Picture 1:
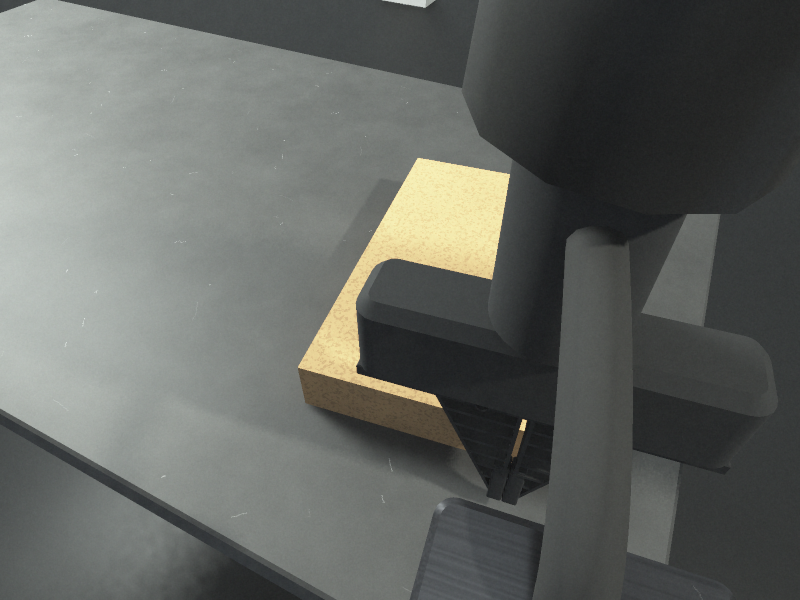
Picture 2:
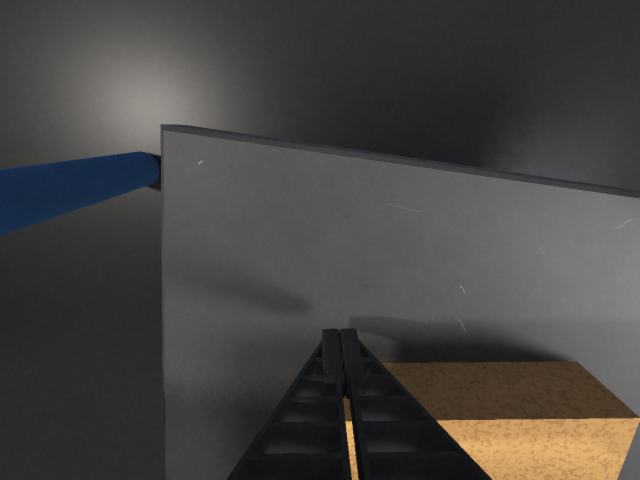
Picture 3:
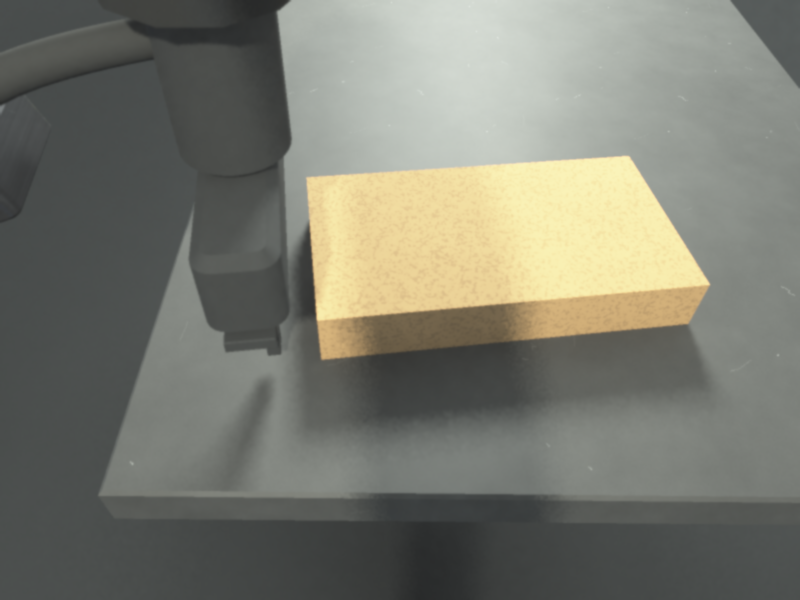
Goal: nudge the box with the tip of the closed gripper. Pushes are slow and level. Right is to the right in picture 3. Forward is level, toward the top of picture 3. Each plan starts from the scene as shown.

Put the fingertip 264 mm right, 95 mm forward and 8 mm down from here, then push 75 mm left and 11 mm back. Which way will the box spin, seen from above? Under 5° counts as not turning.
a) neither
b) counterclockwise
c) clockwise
a

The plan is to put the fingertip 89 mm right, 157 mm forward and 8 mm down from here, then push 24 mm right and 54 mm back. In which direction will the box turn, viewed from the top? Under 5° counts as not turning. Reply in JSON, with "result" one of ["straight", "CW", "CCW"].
{"result": "straight"}

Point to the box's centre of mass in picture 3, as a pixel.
(490, 247)
